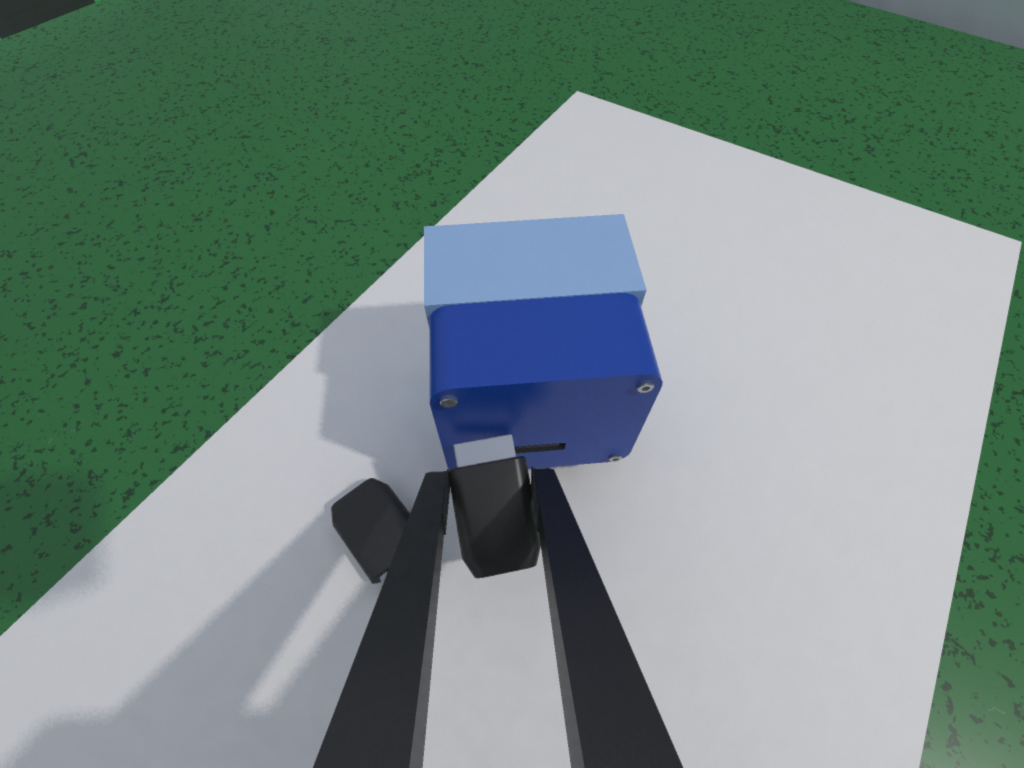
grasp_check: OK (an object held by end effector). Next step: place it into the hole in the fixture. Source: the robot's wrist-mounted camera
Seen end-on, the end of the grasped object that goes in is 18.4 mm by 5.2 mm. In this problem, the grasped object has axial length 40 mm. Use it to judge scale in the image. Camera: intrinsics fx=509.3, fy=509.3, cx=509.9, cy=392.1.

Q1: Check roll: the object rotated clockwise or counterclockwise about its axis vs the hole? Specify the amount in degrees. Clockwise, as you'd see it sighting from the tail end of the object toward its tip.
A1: 2° clockwise
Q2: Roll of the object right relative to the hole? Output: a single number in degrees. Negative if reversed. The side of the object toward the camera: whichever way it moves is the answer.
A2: +2
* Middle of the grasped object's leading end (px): (482, 439)
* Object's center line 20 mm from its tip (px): (493, 503)
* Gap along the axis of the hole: 2.0 mm
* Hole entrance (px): (538, 448)
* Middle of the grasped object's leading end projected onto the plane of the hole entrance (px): (482, 434)
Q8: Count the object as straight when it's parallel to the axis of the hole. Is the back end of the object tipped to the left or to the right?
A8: right
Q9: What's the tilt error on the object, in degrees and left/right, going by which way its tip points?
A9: 5° left
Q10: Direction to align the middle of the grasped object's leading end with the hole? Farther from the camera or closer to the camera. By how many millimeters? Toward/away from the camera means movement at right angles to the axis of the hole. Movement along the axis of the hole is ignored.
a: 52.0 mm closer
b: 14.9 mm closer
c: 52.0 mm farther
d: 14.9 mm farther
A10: d
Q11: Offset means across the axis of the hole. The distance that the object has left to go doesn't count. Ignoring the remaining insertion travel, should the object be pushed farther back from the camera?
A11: Yes.
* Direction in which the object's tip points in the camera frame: [-0.18, -0.97, 0.14]
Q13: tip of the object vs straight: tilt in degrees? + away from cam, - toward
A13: -23°
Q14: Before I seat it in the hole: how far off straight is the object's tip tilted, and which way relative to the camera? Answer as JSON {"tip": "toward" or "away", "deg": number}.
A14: {"tip": "toward", "deg": 23}
